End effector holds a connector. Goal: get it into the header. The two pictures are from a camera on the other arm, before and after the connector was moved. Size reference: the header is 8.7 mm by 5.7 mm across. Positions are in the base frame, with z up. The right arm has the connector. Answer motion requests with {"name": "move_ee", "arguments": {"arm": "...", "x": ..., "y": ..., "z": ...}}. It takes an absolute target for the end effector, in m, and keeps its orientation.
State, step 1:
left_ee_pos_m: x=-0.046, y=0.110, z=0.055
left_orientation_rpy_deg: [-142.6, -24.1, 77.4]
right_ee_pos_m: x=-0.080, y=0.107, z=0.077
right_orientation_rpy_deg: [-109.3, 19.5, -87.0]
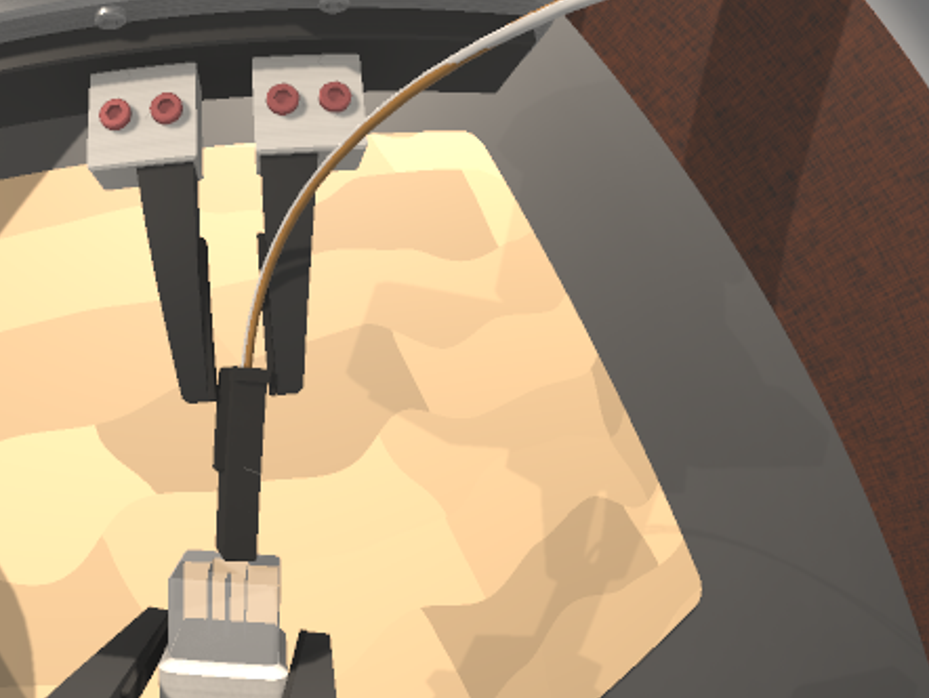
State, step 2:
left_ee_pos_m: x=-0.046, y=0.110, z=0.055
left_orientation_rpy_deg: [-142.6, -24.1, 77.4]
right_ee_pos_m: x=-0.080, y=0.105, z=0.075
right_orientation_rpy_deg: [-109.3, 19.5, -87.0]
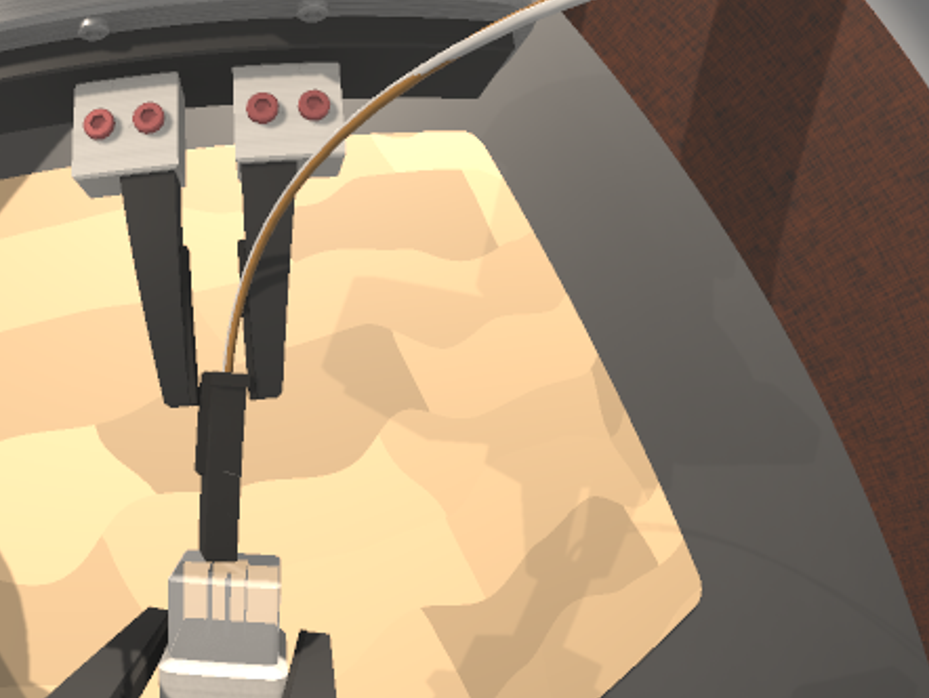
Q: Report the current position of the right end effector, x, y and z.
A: x=-0.080, y=0.105, z=0.075
